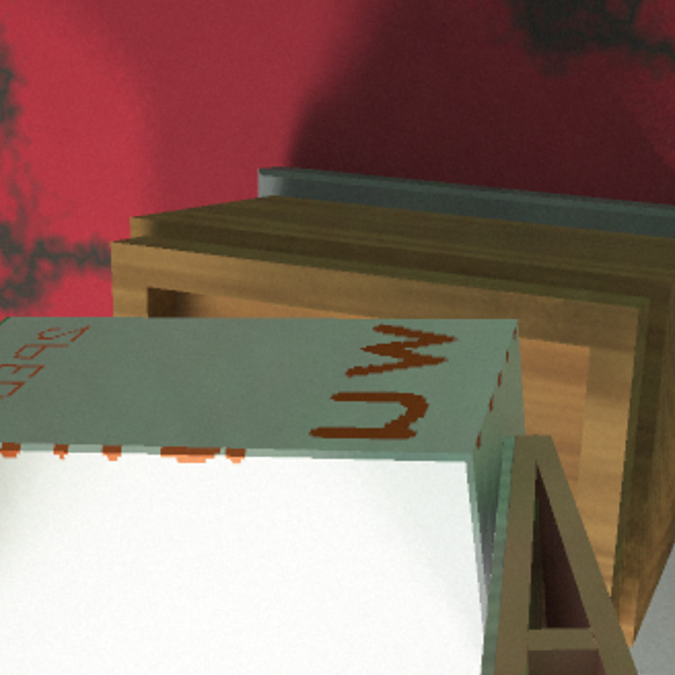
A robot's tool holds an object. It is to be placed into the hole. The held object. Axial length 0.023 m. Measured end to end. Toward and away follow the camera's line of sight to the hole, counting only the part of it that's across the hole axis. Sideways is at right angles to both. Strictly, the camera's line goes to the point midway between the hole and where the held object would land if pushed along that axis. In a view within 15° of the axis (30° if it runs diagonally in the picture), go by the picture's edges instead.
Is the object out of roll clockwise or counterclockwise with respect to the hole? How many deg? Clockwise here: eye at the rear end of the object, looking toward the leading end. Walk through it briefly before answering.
Across its leading end, its midline runs from [51, 431] to [522, 441]
Matched to the hole, that would run from [47, 415] to [522, 458]
So it's rolled about 4° counterclockwise
=> counterclockwise, 4 deg
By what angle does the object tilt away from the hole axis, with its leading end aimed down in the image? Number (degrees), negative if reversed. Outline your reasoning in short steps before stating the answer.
Leading end at [279, 436]
20 mm back along its center line: [193, 567]
If it were straight, that would be at [149, 510]
The difference has a component of 71.0 px down in the image
At about 12.62 px/mm, that's 71.0 / 12.62 = 5.6 mm
Its rear end leans asin(5.6 / 20) = 16° that way, so its leading end points up in the image
=> -16
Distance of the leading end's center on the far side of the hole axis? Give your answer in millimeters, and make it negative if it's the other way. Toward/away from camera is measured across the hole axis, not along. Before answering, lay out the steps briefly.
Leading end at [279, 436], hole at [352, 444]
Gap along the axis ≈ 16.1 mm
Pushed straight in, it lands at [353, 393]
Its miss has a component of 28.0 px toward the camera
Scale that way ≈ 7.77 px/mm
Offset = 28.0 / 7.77 = 3.6 mm
=> -3.6
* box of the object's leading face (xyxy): [15, 318, 530, 547]
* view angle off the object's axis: 38 deg
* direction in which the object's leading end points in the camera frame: [0.13, -0.48, 0.87]
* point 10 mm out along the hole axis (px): [309, 473]
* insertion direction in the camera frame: [0.28, -0.25, 0.93]
